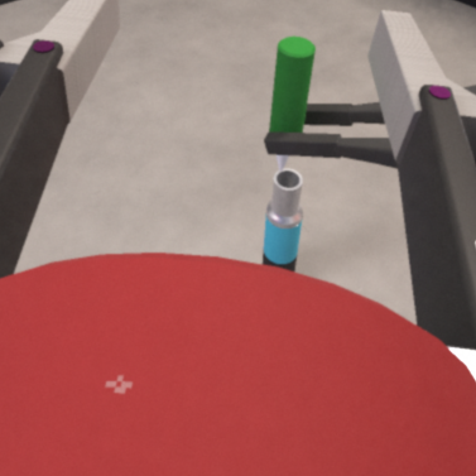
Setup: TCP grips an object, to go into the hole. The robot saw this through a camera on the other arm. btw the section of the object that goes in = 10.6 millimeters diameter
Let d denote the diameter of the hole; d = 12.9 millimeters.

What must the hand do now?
Move the object 4.4 mm right and 1.2 mm toward the camera. Then guide it straight in.
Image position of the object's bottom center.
[280, 169]
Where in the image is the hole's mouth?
[288, 179]
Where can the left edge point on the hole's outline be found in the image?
[276, 177]
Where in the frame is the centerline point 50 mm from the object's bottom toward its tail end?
[289, 98]
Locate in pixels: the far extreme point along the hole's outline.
[288, 170]
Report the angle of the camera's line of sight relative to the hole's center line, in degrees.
43 degrees
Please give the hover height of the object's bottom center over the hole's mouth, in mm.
5.4 mm
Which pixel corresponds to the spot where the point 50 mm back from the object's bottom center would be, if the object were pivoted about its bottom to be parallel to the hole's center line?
[287, 97]
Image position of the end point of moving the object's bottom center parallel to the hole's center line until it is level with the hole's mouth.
[280, 176]
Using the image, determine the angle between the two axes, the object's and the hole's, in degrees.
1 degree
